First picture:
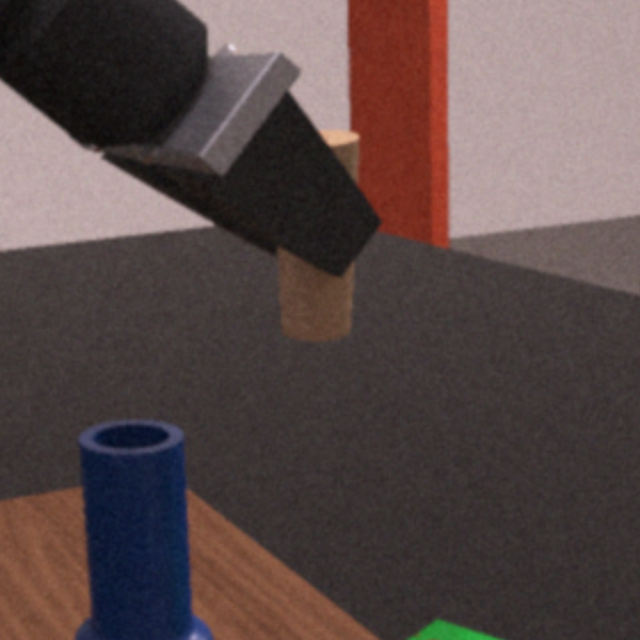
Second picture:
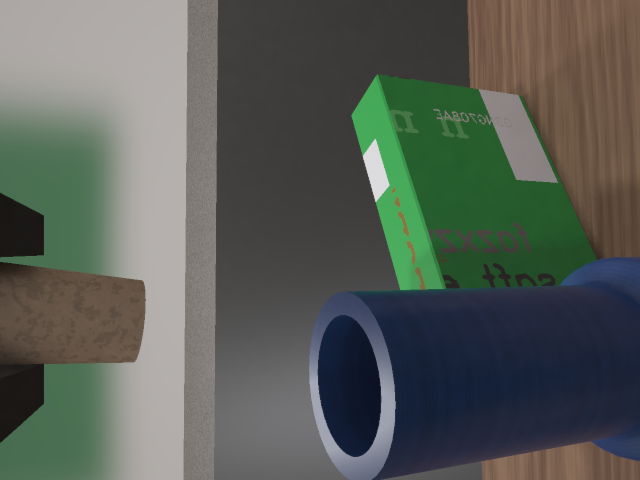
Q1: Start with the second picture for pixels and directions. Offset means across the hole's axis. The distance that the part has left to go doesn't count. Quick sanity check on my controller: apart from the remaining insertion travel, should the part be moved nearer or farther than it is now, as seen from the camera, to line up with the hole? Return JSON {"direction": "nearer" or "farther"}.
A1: {"direction": "nearer"}
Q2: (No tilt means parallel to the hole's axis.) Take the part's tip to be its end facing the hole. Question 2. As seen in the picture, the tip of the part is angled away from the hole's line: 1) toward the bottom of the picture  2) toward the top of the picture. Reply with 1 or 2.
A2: 1
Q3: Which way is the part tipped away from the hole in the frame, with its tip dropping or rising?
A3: dropping
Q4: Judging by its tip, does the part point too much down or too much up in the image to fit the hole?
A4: down
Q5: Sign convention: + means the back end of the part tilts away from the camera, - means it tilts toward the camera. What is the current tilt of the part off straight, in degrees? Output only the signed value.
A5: -2
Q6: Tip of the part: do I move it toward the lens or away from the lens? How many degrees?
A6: Toward the lens, 2°
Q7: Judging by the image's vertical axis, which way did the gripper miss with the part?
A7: Up
